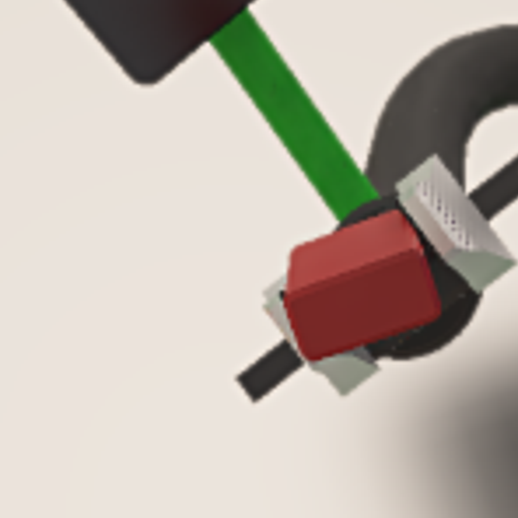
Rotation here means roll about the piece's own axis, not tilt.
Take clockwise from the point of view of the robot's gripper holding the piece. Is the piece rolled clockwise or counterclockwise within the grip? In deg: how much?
Counterclockwise, 19°
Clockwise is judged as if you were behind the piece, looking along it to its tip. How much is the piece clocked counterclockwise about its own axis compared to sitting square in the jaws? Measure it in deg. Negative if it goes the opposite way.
19
